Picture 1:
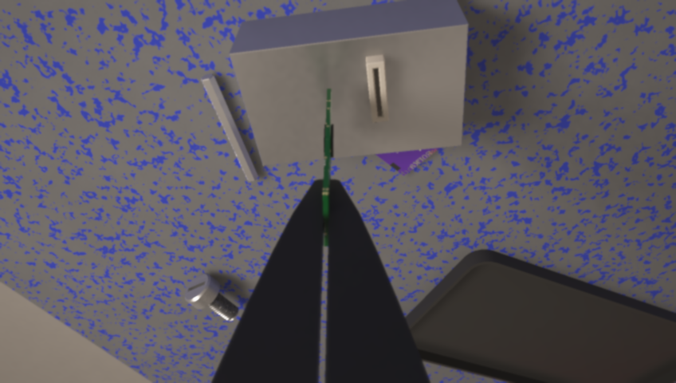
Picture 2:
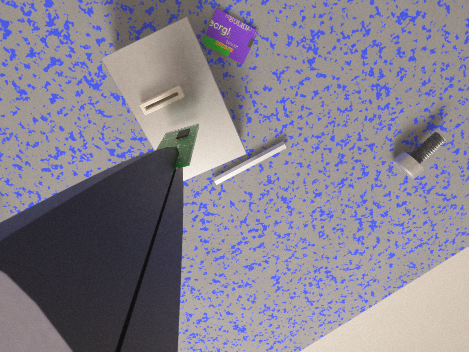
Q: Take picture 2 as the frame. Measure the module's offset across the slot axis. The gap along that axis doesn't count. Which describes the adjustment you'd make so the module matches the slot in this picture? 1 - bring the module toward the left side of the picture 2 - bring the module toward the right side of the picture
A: 1
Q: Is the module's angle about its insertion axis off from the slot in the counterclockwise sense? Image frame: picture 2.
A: No.
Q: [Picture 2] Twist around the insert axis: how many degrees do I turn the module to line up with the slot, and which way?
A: 8°, counterclockwise
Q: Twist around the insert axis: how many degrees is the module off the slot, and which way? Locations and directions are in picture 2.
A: 8°, clockwise
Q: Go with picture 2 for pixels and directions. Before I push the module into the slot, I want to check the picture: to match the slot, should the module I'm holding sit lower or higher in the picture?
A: higher
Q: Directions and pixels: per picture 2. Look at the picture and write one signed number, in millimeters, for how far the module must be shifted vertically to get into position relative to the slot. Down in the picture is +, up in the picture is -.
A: -17 mm
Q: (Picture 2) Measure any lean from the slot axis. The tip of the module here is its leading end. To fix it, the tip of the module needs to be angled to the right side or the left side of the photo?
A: It needs to be angled to the left side.
